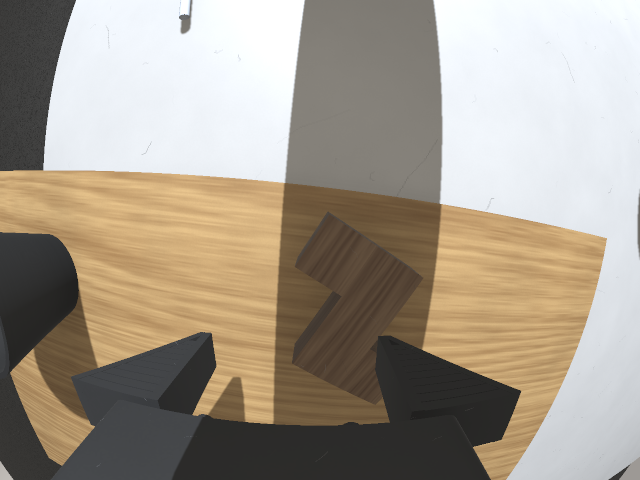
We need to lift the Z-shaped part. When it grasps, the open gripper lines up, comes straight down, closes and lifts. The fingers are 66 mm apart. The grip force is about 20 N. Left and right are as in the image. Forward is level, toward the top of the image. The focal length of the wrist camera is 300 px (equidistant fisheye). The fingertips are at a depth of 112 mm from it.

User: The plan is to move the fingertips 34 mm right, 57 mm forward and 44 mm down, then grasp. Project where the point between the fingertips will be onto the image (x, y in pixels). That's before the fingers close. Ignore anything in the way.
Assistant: (366, 204)

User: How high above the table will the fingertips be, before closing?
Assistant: 3 mm

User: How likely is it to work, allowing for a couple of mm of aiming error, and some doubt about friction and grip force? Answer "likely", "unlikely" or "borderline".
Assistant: unlikely

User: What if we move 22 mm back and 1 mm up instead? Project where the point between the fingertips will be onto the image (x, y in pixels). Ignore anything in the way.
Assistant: (295, 399)

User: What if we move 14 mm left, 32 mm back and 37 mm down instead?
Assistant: (275, 368)

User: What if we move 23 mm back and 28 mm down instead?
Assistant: (299, 364)

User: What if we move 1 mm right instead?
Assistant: (295, 354)
